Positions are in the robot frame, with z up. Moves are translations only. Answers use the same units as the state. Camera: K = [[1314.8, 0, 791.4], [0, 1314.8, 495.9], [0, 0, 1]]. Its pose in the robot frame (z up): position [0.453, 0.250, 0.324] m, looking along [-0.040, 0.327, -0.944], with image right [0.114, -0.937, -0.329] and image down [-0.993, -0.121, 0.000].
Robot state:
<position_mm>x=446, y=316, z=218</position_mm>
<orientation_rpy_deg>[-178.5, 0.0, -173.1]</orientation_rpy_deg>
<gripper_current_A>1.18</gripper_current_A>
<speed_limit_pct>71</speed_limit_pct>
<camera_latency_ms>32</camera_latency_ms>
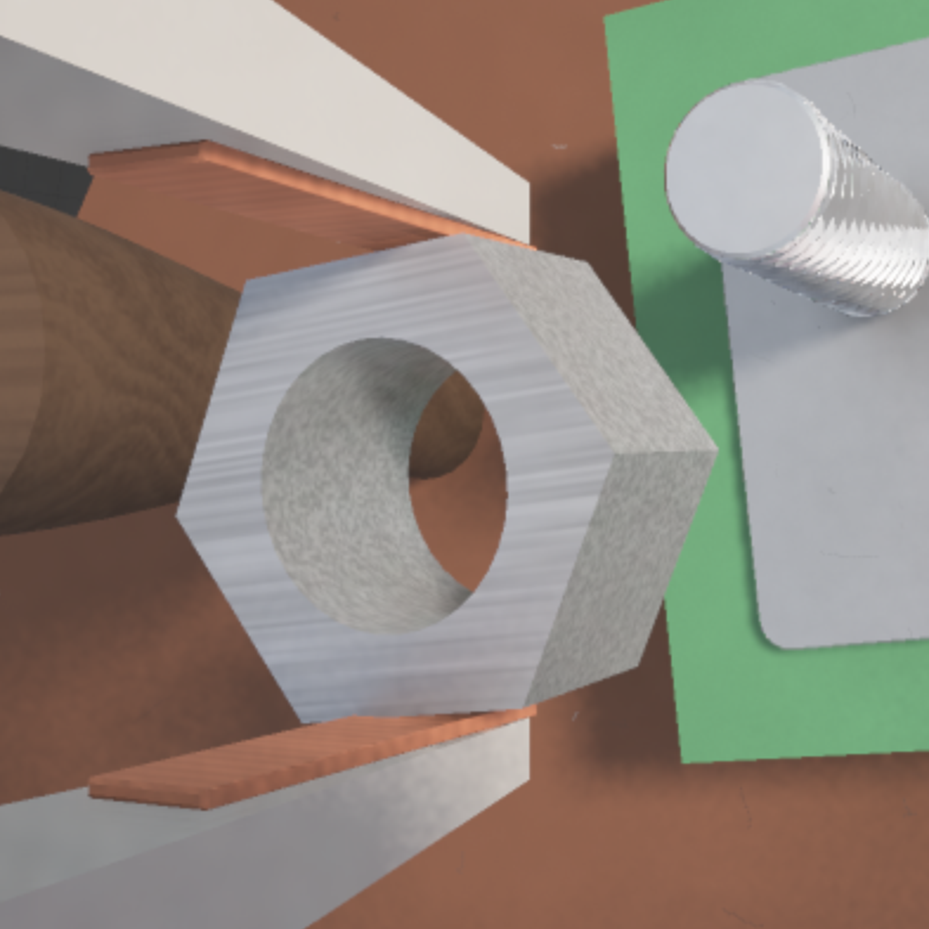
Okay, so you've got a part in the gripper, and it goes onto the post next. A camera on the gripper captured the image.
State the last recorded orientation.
[-178.5, 0.0, -173.1]
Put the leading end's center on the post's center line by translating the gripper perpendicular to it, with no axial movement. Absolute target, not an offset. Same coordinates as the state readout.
x=487, y=315, z=218
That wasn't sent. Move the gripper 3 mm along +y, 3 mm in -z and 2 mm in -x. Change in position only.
x=-2, y=3, z=-3
